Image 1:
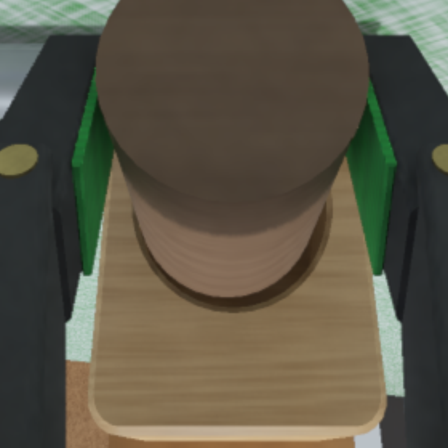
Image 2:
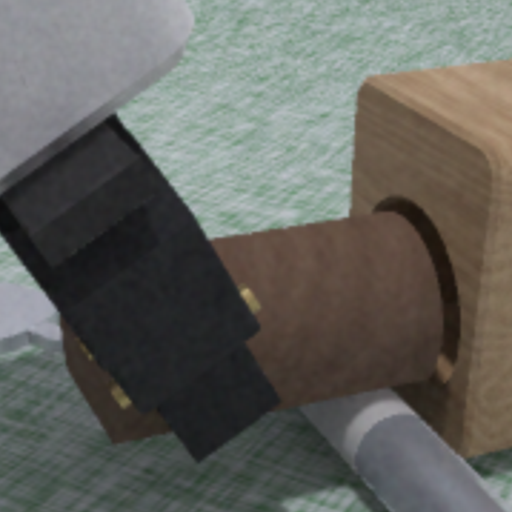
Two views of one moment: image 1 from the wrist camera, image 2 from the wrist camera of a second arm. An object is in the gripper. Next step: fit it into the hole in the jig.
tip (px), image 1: (226, 197)
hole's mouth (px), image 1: (232, 198)
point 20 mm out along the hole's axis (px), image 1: (234, 166)
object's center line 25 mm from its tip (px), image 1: (228, 154)
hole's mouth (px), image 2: (405, 298)
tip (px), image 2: (396, 300)
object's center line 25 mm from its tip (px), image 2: (276, 323)
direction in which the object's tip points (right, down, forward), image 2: [0.92, -0.19, 0.33]
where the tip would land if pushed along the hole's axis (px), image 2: (409, 298)
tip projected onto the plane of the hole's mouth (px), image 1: (226, 201)

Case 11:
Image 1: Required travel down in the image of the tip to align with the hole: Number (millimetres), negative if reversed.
-0.5

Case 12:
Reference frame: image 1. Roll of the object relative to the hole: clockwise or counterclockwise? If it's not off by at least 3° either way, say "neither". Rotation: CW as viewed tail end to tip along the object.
neither

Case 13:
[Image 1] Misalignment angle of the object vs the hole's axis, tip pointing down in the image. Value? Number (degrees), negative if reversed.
0

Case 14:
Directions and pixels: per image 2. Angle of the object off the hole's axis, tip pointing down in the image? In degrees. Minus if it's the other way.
0
